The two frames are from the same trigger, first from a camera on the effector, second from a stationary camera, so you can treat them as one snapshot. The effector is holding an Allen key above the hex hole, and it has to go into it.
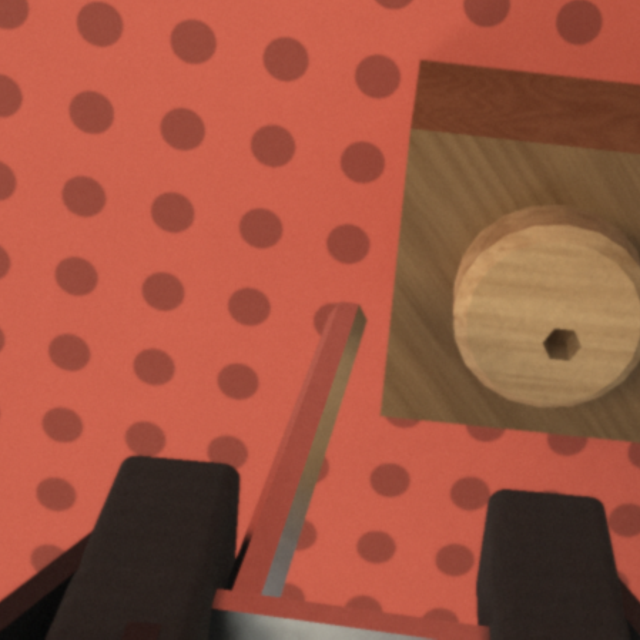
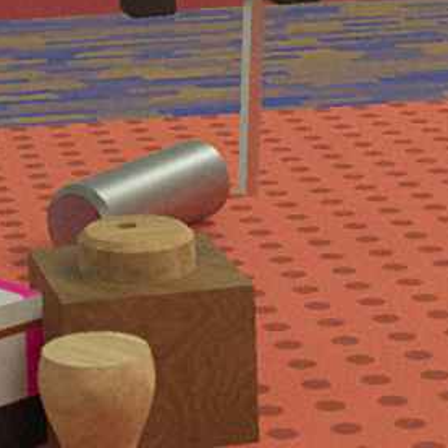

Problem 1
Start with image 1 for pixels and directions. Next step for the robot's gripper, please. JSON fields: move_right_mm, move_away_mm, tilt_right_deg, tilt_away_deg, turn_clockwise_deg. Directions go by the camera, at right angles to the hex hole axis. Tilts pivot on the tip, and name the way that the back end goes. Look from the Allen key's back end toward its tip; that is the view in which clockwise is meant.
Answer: {"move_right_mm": 24.6, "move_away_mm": 5.7, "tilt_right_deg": 4, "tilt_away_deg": 0, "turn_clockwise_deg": 0}
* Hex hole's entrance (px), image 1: (562, 344)
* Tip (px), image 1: (348, 316)
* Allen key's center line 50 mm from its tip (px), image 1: (248, 604)
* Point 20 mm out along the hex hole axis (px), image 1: (575, 434)
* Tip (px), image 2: (248, 194)
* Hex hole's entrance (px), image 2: (126, 225)
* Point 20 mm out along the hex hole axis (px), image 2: (122, 129)
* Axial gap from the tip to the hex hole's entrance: 0.0051 m
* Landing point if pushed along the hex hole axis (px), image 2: (249, 219)
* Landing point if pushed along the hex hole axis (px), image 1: (352, 296)
